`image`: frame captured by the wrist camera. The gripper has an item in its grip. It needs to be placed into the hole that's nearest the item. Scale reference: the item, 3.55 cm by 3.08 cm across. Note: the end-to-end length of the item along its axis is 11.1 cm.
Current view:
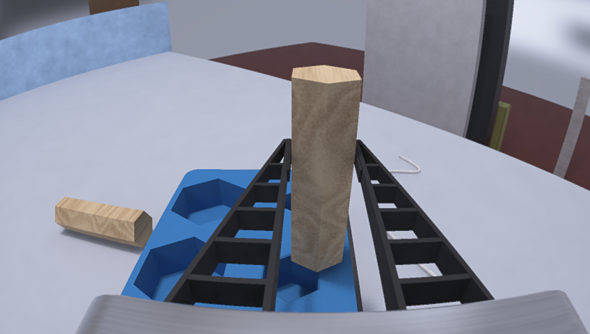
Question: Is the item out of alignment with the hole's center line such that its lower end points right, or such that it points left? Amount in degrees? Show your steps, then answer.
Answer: Lower end at (316, 251)
50 mm back along its center line: (320, 184)
If it were straight, that would be at (319, 184)
The difference has a component of 1.6 px right
At about 1.85 px/mm, that's 1.6 / 1.85 = 0.9 mm
Its back end leans asin(0.9 / 50) = 1° that way, so its lower end points left
So: 1° left
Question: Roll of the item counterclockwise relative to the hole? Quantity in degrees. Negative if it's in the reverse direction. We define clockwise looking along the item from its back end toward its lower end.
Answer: 0
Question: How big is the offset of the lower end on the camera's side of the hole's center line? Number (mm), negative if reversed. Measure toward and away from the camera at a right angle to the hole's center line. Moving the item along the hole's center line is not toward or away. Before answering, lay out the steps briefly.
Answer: Lower end at (316, 251), hole at (290, 276)
Gap along the axis ≈ 5.5 mm
Pushed straight in, it lands at (316, 257)
Its miss has a component of 18.9 px away from the camera
Scale that way ≈ 1.16 px/mm
Offset = 18.9 / 1.16 = 16.3 mm
So: -16.3
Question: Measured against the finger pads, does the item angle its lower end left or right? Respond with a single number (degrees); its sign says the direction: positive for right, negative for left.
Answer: -1
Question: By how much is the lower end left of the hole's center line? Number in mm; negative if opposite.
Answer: -15.9
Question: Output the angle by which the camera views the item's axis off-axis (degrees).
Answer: 46
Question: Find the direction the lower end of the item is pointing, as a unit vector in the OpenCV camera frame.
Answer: [-0.01, 0.87, 0.50]
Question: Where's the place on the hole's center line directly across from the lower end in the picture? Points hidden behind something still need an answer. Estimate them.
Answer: (290, 270)
